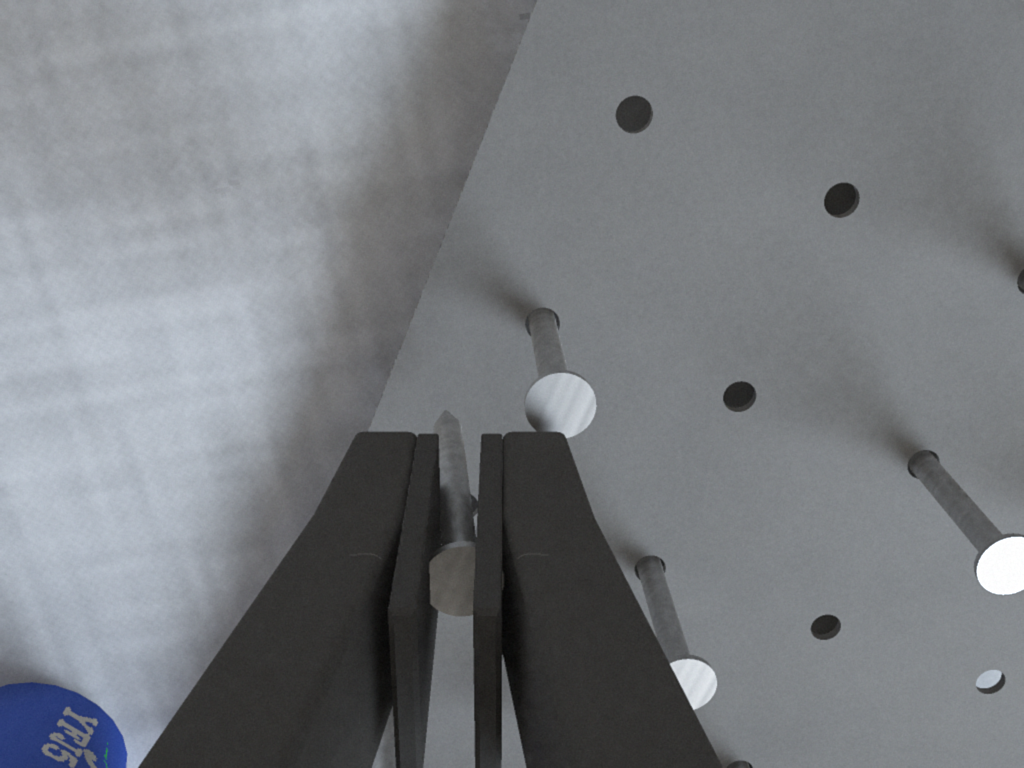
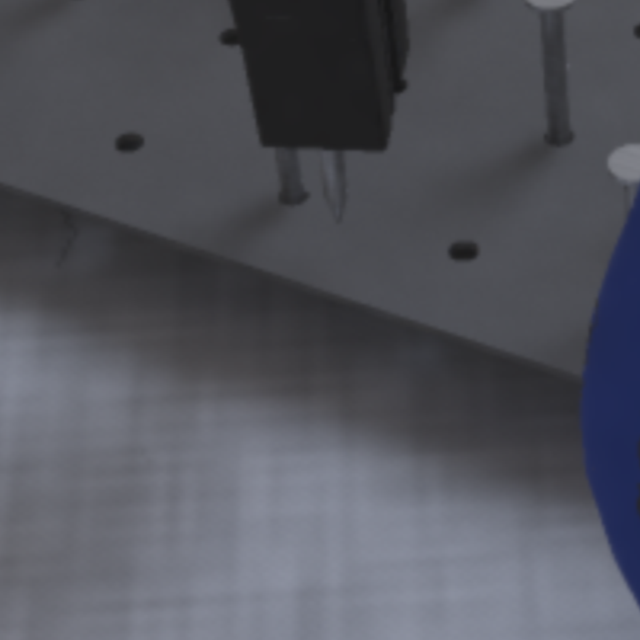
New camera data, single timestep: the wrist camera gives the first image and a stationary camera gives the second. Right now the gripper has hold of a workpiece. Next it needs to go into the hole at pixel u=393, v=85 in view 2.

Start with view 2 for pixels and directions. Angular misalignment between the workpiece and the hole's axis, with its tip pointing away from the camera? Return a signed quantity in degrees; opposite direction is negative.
-3
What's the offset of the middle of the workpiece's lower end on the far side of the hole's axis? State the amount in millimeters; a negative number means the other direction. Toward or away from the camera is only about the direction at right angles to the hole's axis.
-40.6
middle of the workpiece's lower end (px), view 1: [445, 411]
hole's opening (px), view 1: [739, 396]
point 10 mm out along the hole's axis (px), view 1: [757, 426]
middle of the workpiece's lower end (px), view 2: [339, 222]
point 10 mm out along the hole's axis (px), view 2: [387, 36]
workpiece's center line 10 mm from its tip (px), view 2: [333, 169]
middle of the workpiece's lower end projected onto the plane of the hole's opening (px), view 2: [343, 255]
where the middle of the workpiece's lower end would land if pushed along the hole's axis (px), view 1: [446, 393]
